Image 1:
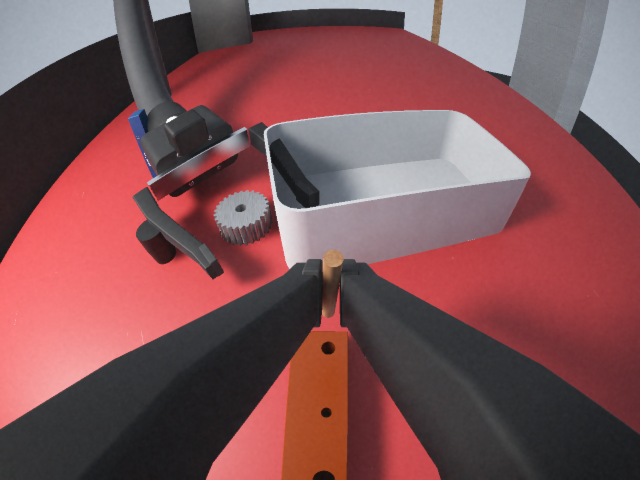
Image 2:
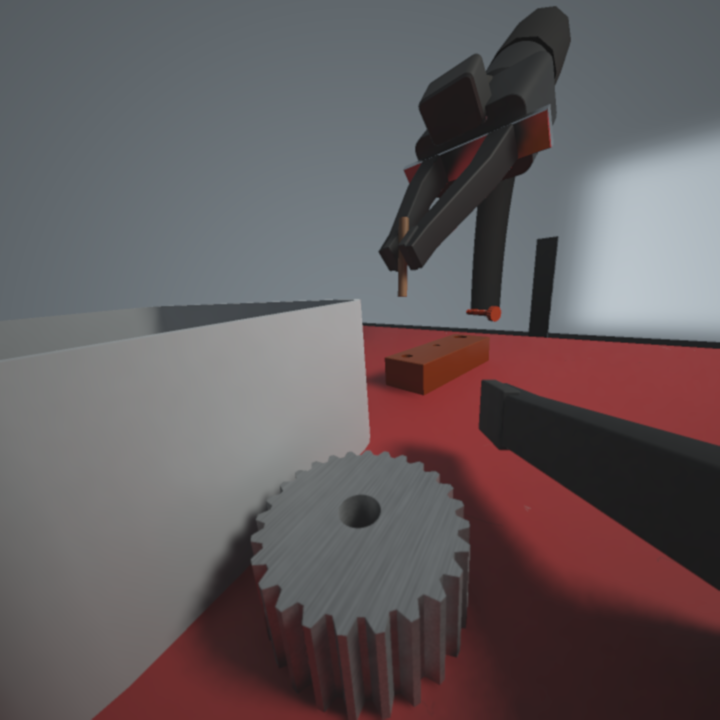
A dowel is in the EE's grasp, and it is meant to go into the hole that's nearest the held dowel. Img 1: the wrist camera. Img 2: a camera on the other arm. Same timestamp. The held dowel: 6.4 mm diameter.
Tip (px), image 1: (328, 311)
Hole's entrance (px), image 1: (328, 348)
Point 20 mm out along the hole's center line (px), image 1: (328, 335)
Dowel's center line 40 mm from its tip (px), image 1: (332, 272)
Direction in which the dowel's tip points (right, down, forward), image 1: [-0.01, 0.55, 0.83]
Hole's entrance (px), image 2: (407, 356)
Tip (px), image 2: (402, 296)
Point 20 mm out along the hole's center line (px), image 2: (406, 328)
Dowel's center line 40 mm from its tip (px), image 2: (403, 234)
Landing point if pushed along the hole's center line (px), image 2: (404, 356)
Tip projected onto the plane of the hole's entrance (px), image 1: (328, 343)
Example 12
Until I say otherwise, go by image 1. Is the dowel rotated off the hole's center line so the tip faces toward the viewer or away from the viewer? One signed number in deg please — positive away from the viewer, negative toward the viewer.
8
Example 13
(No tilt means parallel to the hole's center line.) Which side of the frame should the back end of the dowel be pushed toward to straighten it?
Left
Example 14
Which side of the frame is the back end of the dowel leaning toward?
Right
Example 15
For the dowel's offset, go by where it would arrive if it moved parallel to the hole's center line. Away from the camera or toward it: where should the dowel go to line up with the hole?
Toward it
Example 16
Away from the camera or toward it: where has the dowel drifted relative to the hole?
Away from it
